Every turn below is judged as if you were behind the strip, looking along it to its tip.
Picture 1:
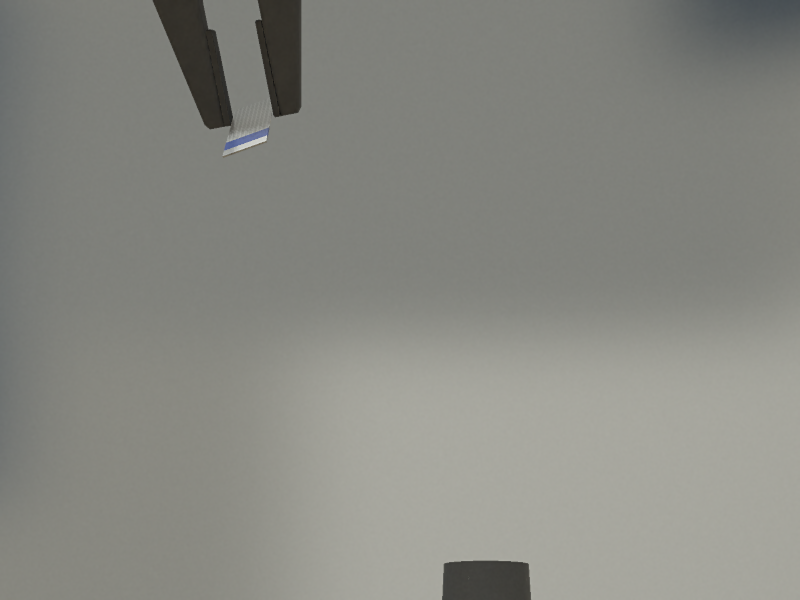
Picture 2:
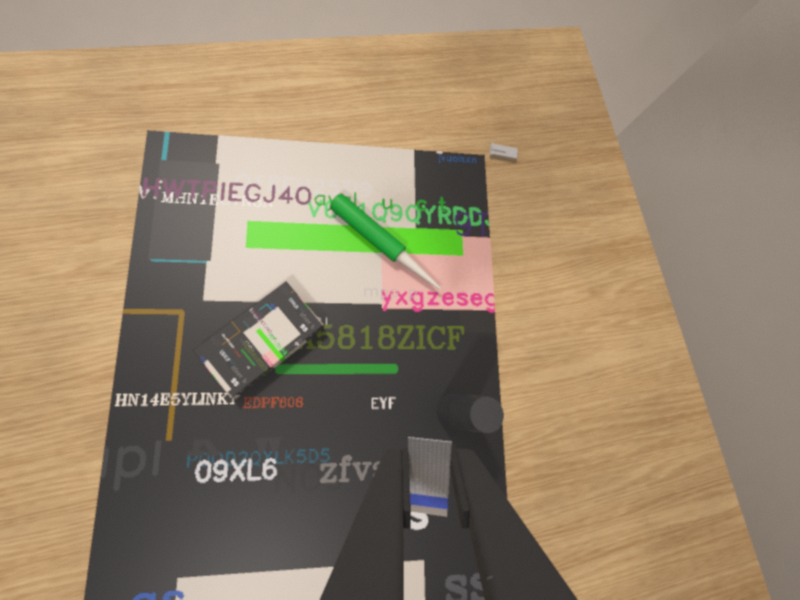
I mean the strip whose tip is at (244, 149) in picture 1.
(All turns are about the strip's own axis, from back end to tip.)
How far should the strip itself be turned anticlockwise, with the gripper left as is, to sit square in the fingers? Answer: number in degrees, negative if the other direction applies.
9
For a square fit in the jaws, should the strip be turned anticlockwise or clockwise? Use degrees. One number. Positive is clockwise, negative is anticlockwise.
-9
